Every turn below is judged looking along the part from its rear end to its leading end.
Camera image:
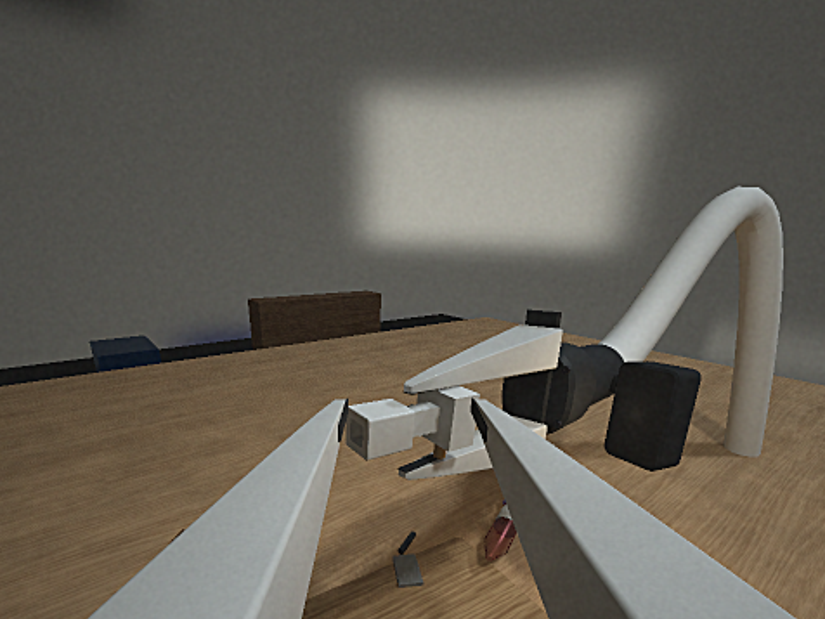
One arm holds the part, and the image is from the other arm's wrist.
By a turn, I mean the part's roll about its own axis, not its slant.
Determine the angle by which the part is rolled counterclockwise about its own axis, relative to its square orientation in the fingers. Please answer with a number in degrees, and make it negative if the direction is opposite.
+4.2
